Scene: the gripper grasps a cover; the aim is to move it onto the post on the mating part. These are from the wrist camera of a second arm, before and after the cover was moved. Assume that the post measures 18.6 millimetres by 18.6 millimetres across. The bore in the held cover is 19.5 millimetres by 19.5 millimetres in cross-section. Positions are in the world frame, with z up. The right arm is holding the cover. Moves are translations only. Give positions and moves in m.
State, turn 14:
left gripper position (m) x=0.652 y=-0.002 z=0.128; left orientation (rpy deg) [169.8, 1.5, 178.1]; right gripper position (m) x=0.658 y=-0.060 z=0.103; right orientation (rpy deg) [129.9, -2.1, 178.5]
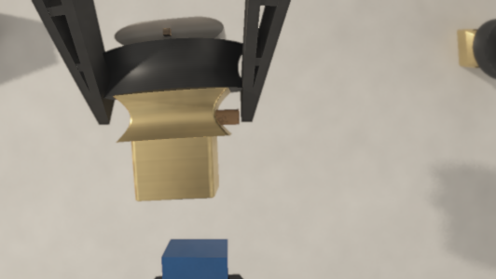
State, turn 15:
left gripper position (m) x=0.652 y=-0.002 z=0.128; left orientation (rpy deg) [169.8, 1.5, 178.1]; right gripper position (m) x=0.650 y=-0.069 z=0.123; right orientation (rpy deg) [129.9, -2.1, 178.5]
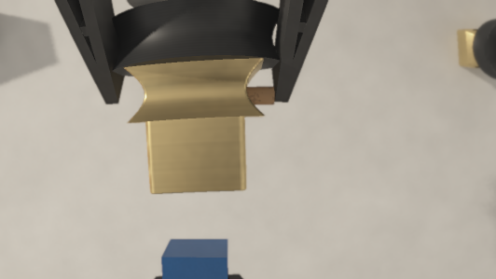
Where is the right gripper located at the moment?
x=0.650 y=-0.069 z=0.123
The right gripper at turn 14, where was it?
x=0.658 y=-0.060 z=0.103
